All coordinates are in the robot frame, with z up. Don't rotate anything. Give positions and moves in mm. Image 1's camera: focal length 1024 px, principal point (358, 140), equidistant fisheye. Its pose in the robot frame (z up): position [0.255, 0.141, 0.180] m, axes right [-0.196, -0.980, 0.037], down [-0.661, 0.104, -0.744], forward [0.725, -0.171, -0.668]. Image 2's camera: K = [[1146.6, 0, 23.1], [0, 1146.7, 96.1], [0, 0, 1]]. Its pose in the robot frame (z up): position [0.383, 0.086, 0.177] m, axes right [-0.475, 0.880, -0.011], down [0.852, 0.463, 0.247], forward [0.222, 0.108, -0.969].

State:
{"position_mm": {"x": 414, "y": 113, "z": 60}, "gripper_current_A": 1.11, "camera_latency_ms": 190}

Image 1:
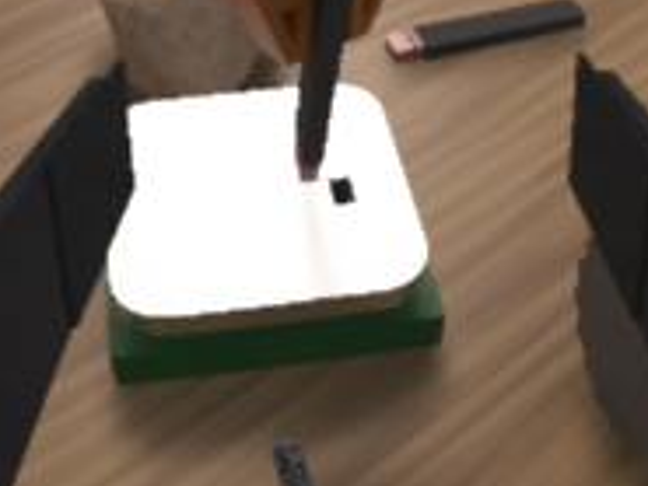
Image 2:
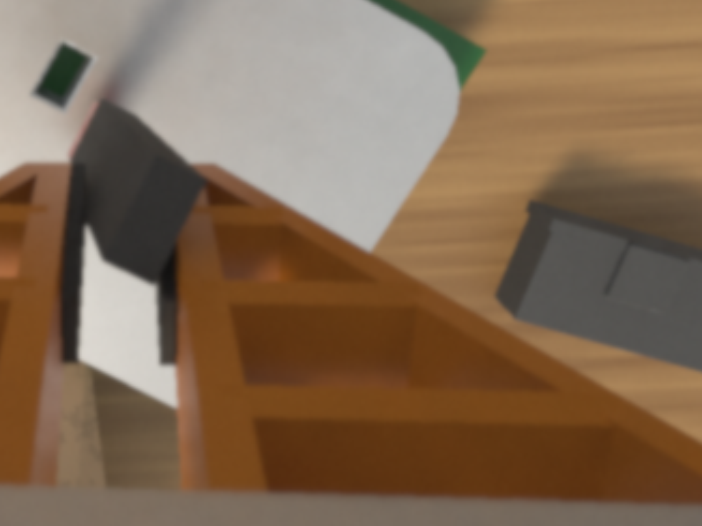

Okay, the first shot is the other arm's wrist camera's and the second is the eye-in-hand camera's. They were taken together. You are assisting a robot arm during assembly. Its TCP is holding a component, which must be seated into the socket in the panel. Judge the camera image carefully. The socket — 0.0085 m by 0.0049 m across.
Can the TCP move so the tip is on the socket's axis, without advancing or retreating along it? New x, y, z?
{"x": 409, "y": 105, "z": 60}
